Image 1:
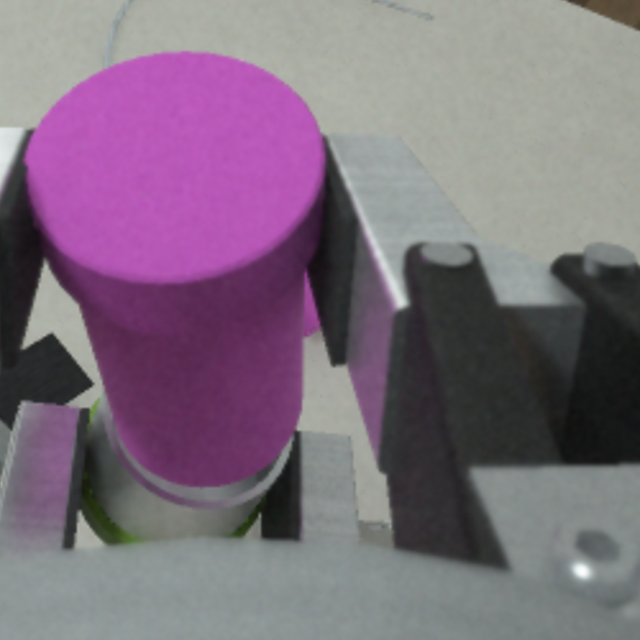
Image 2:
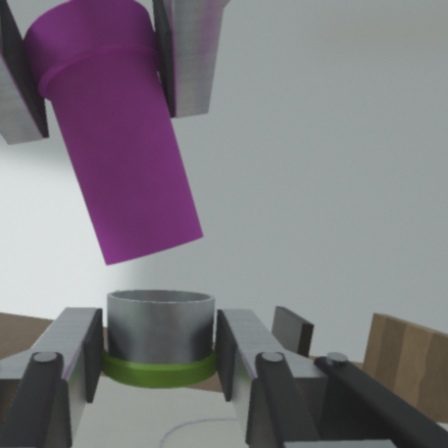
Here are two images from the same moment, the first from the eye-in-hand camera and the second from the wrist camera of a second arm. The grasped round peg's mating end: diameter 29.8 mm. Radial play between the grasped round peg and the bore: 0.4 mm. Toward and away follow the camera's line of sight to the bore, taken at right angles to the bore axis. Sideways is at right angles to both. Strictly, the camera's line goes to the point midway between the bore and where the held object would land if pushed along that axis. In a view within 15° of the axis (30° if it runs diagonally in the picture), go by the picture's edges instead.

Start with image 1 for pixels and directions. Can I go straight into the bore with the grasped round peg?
No. Swing the grasped round peg's tail end 16° right and 10° farther from the camera, pivoting on its tip. Move the grasped round peg 4.6 mm farther from the camera. Then slide it straight in.
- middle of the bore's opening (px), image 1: [200, 412]
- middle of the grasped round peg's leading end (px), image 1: [207, 393]
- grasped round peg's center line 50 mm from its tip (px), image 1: [180, 201]
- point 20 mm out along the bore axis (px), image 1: [233, 352]
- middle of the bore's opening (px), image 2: [161, 295]
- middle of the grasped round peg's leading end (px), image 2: [155, 250]
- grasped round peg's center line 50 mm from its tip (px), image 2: [99, 70]
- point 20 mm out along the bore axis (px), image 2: [163, 229]
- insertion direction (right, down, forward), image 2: [-0.04, 0.99, 0.15]
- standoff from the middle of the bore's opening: 13.6 mm
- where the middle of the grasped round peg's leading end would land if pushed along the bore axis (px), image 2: [154, 296]
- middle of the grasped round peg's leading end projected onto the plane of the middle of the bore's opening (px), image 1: [186, 432]
